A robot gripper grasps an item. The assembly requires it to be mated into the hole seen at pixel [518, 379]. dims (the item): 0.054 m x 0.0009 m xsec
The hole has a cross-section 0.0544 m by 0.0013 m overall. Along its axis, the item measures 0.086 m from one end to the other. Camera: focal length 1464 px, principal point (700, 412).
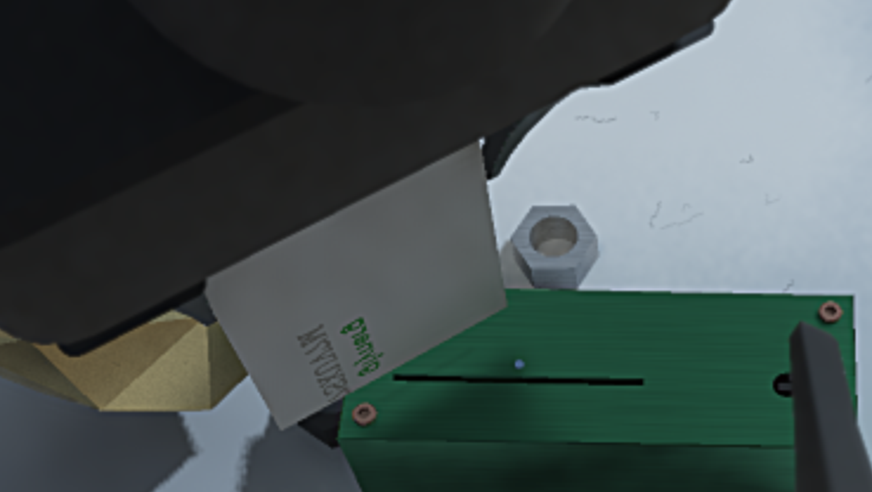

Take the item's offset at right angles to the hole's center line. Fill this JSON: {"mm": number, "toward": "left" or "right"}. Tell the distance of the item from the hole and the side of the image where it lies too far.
{"mm": 24.1, "toward": "left"}
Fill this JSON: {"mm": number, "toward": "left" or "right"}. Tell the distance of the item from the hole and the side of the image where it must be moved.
{"mm": 24.1, "toward": "right"}
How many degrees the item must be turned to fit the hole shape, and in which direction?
35° clockwise
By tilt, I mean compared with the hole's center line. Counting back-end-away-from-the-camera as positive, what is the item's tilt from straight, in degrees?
-5 degrees
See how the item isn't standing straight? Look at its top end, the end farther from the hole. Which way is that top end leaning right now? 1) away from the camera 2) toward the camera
2
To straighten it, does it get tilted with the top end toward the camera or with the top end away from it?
Top away
